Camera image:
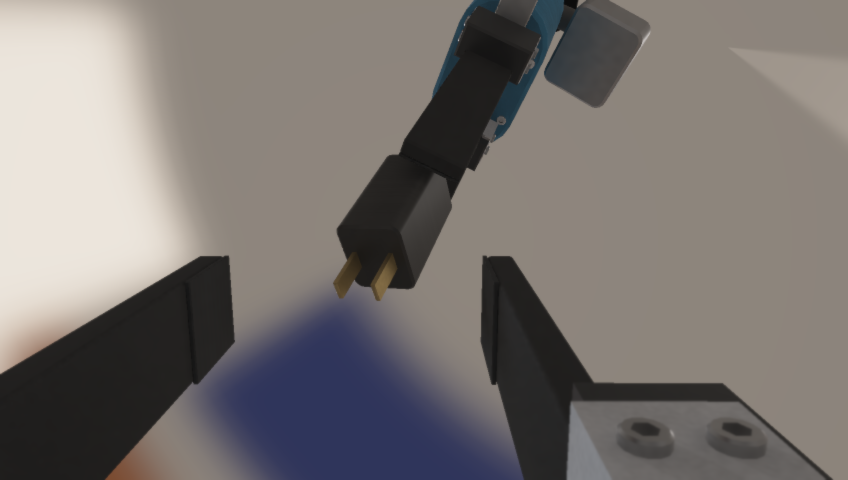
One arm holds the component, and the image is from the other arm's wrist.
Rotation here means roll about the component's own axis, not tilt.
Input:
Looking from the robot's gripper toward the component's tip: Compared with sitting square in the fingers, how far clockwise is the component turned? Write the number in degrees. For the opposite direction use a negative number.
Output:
32
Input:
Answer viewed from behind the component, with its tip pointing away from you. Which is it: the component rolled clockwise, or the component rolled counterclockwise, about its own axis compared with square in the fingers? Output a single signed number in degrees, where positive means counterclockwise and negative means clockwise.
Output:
-32
